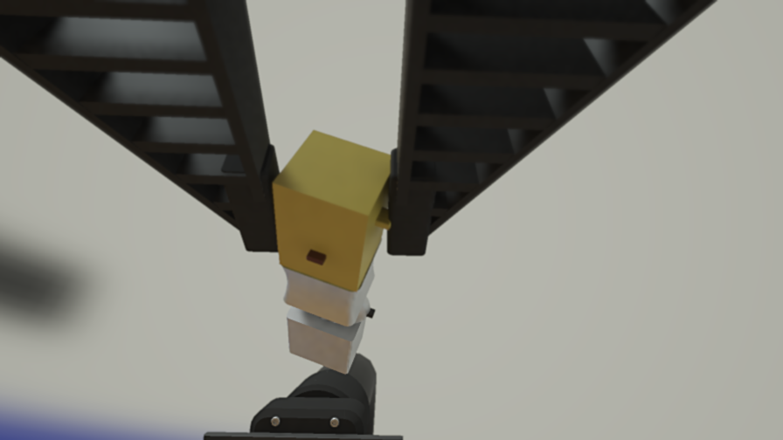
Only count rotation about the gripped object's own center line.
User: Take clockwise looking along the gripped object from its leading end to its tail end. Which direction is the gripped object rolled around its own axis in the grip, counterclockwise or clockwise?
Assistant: counterclockwise

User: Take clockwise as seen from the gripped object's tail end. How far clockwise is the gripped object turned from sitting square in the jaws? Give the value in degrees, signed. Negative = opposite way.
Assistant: 18.0

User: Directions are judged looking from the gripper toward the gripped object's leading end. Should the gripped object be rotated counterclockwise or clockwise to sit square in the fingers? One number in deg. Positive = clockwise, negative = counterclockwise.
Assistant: -18.0

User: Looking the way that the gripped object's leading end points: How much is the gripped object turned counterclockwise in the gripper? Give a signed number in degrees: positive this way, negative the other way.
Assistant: -18.0
